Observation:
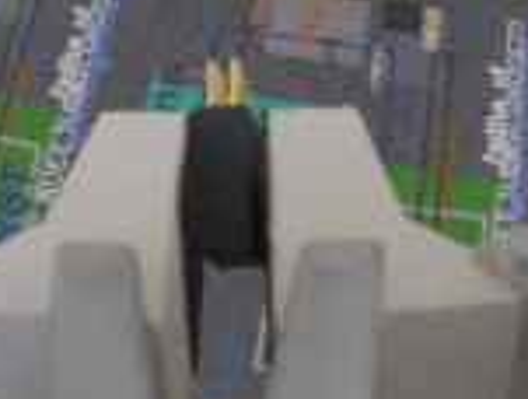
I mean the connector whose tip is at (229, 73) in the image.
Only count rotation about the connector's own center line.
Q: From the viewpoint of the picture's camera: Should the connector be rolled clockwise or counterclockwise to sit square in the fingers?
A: clockwise
